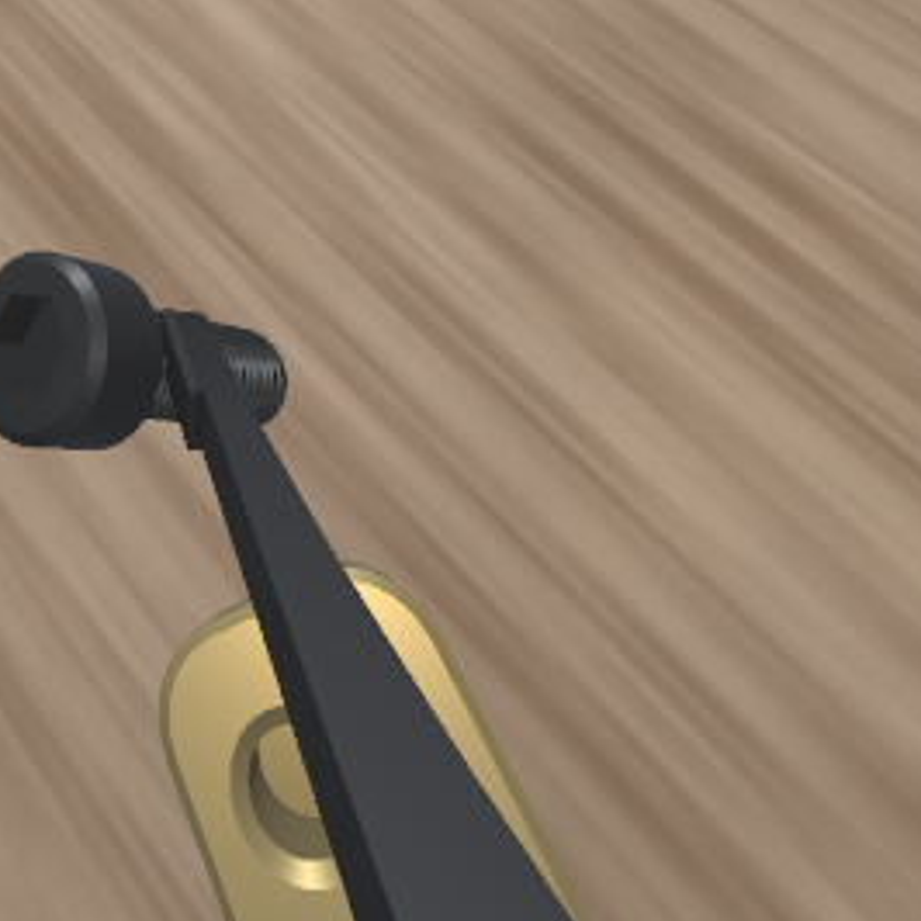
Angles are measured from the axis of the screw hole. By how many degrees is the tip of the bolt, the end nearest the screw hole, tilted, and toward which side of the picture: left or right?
26° to the right
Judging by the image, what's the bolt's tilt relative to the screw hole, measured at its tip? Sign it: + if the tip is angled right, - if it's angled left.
26°
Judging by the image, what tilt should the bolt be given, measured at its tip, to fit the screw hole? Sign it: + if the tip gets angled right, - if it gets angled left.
-26°
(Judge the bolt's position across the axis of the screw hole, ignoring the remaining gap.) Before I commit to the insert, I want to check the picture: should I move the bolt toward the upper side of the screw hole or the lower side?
Move it toward the lower side in the picture.
